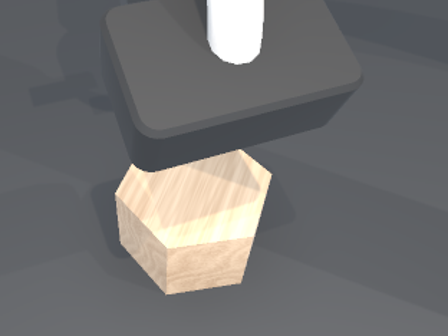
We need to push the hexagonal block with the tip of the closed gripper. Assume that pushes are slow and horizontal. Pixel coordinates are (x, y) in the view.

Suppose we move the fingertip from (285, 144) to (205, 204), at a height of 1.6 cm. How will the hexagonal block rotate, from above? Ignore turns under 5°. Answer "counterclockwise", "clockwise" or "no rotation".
no rotation
